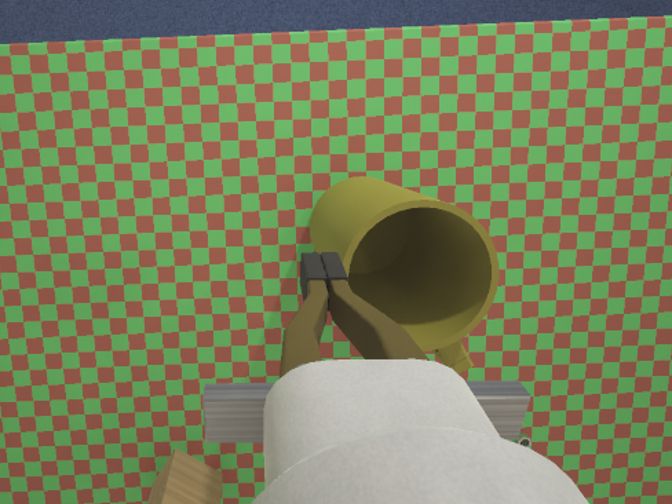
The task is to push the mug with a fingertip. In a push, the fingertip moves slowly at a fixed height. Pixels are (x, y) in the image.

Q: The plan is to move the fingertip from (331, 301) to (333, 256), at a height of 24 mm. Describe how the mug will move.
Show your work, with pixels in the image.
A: In the image, it goes mostly up.
The center of mass is at (385, 252). Projected to the push's height, it's at (374, 243).
The push's line passes left of the center of mass.
Pushing up, left of the center of mass, turns it clockwise.
Answer: It slides, and turns clockwise by about 20° (seen from above).
